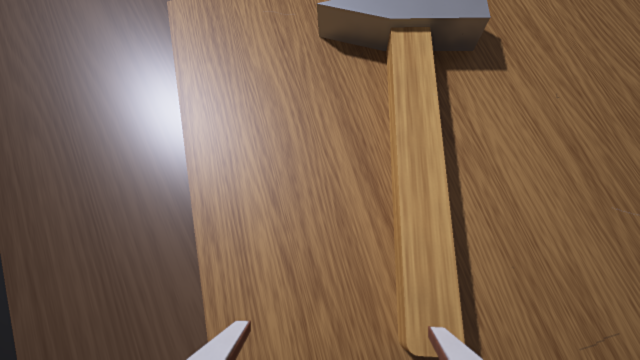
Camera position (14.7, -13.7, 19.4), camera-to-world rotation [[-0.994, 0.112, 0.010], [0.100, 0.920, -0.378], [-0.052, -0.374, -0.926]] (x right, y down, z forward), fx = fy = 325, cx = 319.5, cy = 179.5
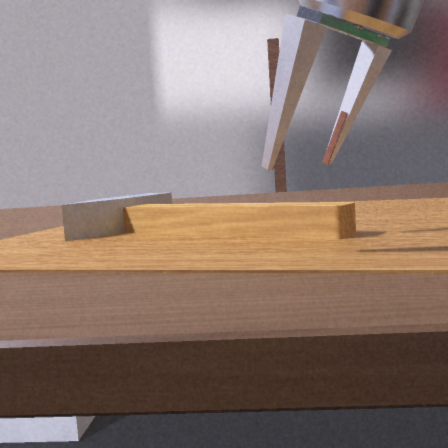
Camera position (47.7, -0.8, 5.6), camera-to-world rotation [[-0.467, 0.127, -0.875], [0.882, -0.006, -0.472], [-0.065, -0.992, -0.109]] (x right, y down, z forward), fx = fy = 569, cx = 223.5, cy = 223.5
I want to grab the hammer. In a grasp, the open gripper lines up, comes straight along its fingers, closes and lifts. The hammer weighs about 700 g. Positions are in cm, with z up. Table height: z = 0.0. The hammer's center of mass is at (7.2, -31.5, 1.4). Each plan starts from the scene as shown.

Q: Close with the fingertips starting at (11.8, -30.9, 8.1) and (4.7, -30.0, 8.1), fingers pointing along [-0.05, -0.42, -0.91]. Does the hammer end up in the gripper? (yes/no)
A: no

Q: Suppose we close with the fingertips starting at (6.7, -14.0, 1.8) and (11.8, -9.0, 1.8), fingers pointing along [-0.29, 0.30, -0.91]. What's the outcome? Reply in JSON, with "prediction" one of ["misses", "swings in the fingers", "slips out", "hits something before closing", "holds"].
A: {"prediction": "slips out"}

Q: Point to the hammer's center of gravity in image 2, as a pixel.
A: (135, 214)
